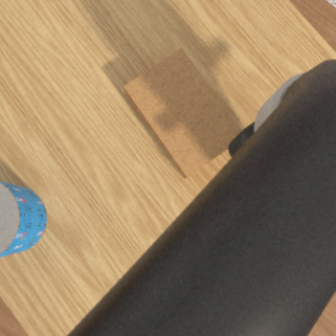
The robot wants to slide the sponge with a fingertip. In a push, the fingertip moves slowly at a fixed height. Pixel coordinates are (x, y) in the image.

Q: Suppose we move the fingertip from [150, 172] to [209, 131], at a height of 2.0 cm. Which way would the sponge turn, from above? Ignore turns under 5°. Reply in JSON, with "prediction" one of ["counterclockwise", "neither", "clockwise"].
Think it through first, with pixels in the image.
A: In the image, it goes mostly right.
The center of mass is at [183, 113].
The push's line passes below the center of mass.
Pushing right, below the center of mass, turns it counterclockwise.
Answer: {"prediction": "counterclockwise"}
